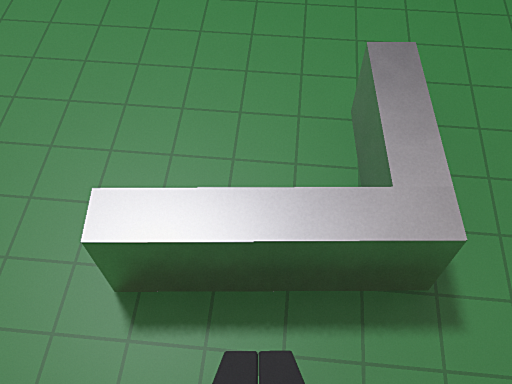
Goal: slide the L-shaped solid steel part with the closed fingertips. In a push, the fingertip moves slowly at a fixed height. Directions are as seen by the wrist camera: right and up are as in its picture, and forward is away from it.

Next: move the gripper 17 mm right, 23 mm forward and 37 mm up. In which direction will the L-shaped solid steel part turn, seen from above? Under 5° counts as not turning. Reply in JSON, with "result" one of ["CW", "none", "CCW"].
{"result": "none"}

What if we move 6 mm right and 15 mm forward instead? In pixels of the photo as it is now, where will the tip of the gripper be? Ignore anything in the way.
(279, 361)
